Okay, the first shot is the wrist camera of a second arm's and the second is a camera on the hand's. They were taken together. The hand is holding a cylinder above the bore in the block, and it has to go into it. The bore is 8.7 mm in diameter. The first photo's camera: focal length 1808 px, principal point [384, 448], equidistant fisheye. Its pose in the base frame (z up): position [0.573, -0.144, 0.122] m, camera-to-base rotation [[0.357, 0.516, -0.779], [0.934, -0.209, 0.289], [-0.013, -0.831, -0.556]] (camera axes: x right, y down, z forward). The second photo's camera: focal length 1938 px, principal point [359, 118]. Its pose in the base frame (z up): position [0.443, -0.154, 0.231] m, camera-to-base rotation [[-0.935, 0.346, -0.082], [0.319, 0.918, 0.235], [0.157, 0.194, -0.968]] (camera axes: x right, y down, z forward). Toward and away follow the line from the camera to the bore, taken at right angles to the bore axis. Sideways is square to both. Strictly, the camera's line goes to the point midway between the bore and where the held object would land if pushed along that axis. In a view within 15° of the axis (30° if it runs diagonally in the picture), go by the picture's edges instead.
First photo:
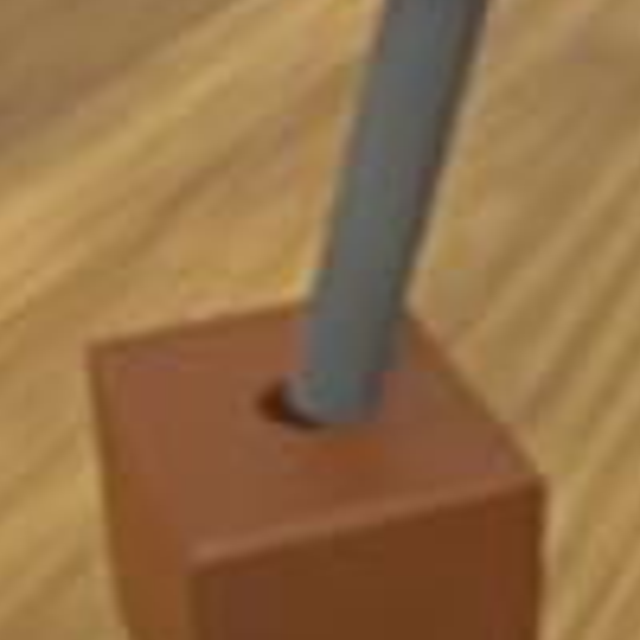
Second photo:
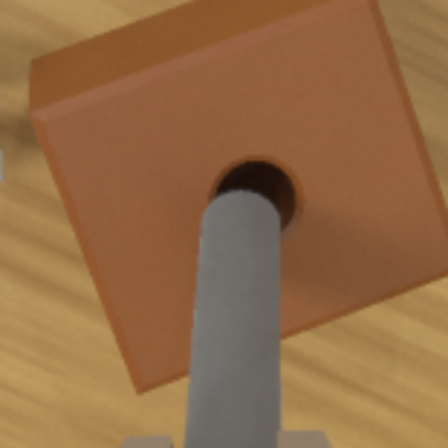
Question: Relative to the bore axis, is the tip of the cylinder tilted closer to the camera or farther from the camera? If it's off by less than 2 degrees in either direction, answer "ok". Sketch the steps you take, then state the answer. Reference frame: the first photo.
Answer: If it were straight, the cylinder would be seen about 58° from end-on
It's seen about 52° from end-on
Its rear end leans 58 - 52 = 6° closer to the camera, so its tip points farther from the camera
Answer: Farther
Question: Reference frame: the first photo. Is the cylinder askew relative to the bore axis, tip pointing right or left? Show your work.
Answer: Tip at [332, 396]
30 mm back along its center line: [406, 113]
If it were straight, that would be at [322, 87]
The difference has a component of 81.9 px right
At about 12.26 px/mm, that's 81.9 / 12.26 = 6.7 mm
Its rear end leans asin(6.7 / 30) = 13° that way, so its tip points left
Answer: Left
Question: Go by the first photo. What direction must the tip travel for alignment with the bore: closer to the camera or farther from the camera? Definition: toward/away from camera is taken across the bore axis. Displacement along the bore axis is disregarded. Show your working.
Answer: The first photo: tip at [332, 396], bore at [308, 397]
The second photo: tip at [240, 227], bore at [256, 202]
Let g be the gap along the axis, d the offset away from the first photo's camera, and s the offset to the right in the first photo
s ≈ 2.2 mm
In the first photo it looks 0.0 mm out along the axis: 0.85 g + 0.53 d = 0.0
In the second photo it looks -2.5 mm across the axis (right is positive): 0.93 d - 0.37 s = -2.5
Solving: g = 1.1 mm, d = -1.8 mm
Answer: Farther
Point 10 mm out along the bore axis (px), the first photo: [304, 302]
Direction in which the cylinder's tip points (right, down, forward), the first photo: [-0.22, 0.75, 0.63]
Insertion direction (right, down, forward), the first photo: [0.01, 0.83, 0.56]
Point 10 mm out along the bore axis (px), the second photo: [267, 226]
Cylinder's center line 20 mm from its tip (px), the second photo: [237, 325]
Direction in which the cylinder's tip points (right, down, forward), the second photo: [-0.04, -0.41, 0.91]
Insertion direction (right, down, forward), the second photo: [-0.16, -0.19, 0.97]
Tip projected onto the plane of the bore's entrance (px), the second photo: [239, 224]
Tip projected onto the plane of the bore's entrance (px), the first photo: [332, 407]
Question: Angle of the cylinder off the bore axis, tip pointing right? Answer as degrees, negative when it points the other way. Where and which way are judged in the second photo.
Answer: 11
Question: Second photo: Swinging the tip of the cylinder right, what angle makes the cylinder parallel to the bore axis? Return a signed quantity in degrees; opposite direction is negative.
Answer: -11
